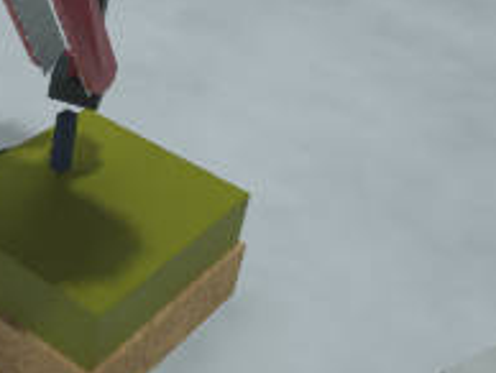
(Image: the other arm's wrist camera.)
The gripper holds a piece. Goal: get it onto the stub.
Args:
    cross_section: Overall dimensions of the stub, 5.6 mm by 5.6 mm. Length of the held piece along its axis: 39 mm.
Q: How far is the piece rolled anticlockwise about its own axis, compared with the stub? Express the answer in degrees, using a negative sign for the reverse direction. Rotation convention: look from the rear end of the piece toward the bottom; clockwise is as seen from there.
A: 25.3

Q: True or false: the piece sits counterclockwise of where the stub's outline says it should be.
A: True.

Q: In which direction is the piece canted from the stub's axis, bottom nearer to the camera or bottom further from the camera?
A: Further

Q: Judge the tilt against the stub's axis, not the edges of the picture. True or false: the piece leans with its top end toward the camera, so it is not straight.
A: True

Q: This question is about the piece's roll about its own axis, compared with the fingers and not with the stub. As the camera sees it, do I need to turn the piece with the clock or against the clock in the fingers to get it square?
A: with

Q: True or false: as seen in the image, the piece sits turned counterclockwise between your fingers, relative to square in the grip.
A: True

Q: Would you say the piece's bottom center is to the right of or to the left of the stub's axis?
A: Right

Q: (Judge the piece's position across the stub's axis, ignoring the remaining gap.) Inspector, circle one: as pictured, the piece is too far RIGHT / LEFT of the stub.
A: Right

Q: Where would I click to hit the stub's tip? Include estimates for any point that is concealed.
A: x=67, y=112

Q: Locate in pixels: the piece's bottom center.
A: x=78, y=90

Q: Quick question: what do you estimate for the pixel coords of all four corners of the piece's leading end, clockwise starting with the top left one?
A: x=60, y=69, x=108, y=82, x=96, y=112, x=46, y=98

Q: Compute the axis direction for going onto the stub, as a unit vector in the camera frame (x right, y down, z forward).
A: [-0.13, 0.87, 0.47]

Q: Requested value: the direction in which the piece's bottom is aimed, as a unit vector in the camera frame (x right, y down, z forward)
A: [-0.15, 0.79, 0.59]

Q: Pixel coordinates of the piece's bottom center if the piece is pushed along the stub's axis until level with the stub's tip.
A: x=74, y=113
